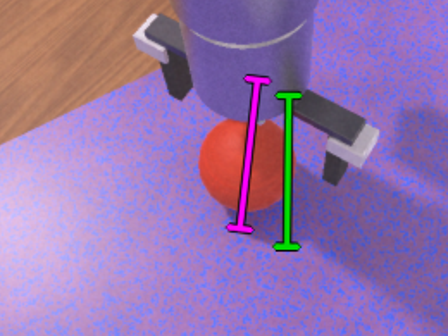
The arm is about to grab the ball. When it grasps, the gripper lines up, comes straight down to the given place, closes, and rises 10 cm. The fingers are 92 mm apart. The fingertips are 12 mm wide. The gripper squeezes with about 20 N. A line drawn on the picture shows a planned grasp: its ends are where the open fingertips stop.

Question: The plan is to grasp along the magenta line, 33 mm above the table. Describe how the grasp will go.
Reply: It's held firmly, and lifts cleanly.
